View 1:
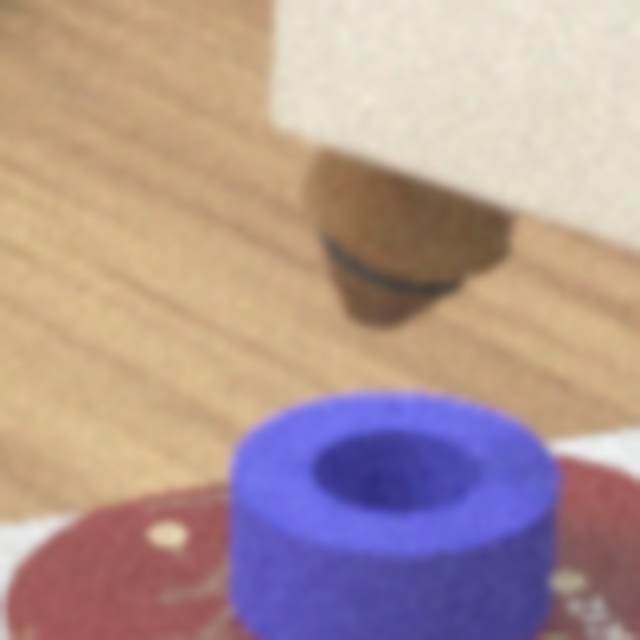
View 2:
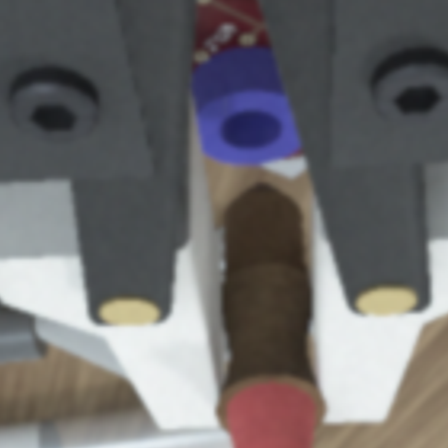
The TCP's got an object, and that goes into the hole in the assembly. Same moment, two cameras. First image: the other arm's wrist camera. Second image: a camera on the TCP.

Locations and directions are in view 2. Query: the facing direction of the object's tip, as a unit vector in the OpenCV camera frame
[-0.03, -0.79, 0.61]

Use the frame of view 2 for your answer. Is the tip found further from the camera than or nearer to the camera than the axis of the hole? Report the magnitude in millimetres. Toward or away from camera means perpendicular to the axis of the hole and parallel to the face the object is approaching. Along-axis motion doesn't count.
0.9 mm further

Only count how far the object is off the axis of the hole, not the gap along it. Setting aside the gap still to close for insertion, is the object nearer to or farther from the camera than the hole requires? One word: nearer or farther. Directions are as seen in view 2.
farther

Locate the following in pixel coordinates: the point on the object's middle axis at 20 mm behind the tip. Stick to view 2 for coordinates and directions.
(267, 314)

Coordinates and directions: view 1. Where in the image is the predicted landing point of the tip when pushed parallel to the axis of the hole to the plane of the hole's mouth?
(367, 472)

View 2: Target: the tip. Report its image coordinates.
(261, 191)

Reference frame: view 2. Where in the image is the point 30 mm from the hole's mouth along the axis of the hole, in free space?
(264, 357)

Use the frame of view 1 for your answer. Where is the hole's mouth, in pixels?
(395, 470)

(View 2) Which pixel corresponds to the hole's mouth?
(250, 130)

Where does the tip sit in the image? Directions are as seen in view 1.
(373, 310)

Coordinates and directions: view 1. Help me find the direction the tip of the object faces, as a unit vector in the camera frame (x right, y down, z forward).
[-0.27, 0.71, 0.65]

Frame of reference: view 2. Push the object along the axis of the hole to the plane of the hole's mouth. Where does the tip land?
(258, 134)

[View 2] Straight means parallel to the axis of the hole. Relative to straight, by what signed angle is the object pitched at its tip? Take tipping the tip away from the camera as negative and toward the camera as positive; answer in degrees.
-16°

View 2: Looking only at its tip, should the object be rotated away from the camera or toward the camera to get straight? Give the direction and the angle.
Toward the camera, 16°

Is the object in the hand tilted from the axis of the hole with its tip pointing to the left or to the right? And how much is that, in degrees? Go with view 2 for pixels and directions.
1° right

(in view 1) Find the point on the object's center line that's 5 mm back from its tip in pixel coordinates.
(405, 217)
